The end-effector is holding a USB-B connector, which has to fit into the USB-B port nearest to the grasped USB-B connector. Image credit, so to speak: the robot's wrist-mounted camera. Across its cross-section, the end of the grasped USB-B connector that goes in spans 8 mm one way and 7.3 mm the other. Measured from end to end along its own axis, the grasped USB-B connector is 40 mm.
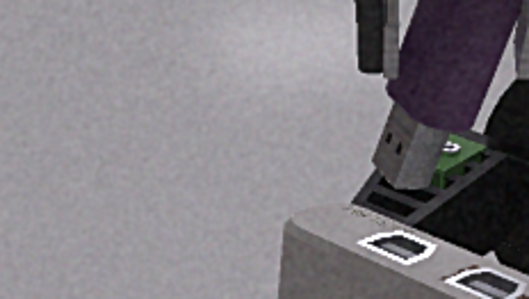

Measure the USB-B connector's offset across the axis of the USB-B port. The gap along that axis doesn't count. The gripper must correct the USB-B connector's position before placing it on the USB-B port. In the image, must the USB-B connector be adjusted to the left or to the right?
To the right

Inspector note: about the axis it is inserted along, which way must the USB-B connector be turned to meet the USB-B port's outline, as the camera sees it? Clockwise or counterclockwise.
counterclockwise

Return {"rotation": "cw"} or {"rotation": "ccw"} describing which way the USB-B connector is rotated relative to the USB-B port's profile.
{"rotation": "cw"}

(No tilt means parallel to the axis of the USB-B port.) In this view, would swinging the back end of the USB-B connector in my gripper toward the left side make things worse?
No

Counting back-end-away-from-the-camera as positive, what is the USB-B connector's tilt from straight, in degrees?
-3.8 degrees

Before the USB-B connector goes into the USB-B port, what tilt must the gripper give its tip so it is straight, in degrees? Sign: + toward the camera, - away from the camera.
+3.8°
